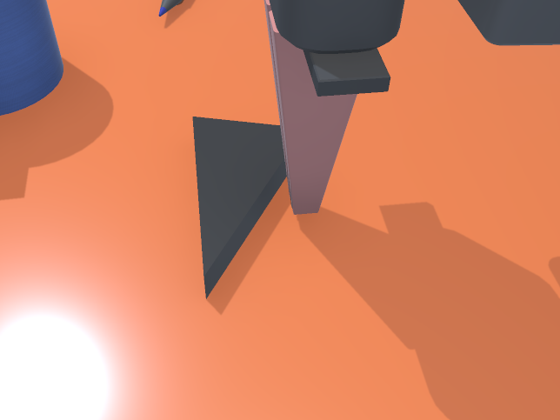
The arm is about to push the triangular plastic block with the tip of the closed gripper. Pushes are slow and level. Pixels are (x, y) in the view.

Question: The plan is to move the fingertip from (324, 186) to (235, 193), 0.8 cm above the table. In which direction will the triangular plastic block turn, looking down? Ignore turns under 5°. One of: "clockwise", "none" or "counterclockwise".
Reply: clockwise
